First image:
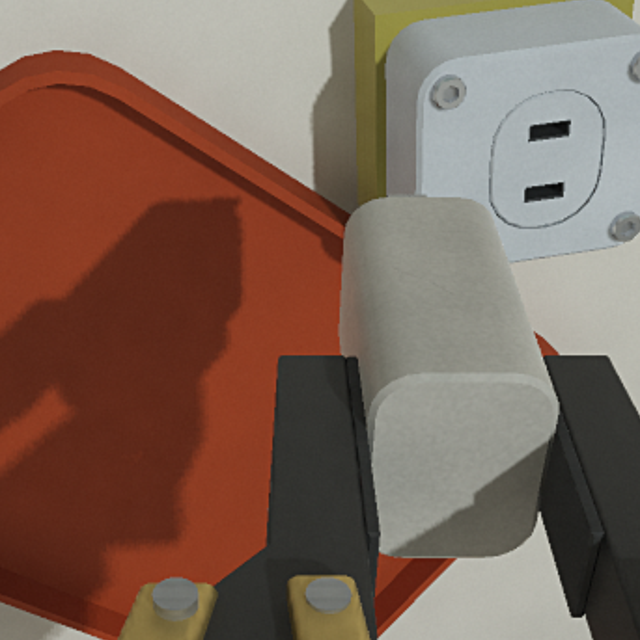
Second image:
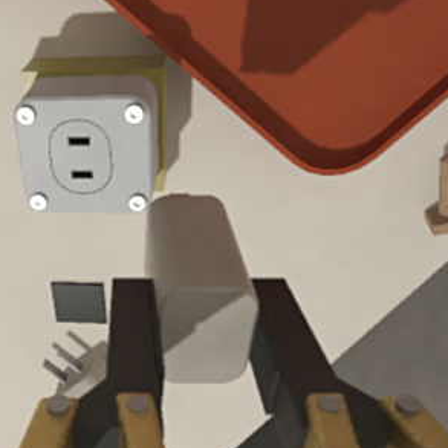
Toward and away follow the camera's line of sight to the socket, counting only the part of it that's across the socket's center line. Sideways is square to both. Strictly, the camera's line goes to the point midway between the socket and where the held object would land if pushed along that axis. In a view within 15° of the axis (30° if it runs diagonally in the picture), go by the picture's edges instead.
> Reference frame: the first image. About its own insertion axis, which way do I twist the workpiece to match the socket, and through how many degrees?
Counterclockwise, through 4 degrees.

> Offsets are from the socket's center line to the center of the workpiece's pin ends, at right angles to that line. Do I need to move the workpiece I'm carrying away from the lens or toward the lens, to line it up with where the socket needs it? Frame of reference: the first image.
I need to move it away from the lens.

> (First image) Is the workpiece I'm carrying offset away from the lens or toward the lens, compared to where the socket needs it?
It's offset toward the lens.

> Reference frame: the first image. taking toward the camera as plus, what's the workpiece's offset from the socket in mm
+25.3 mm

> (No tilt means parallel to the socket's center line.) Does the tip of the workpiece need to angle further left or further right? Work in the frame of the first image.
Further left

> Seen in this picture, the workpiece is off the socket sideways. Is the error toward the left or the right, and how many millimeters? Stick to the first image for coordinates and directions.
Toward the left, 27.1 mm

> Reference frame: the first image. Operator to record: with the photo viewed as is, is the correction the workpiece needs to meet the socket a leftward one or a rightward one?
Rightward

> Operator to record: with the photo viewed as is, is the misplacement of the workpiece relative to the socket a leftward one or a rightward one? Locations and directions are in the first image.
Leftward
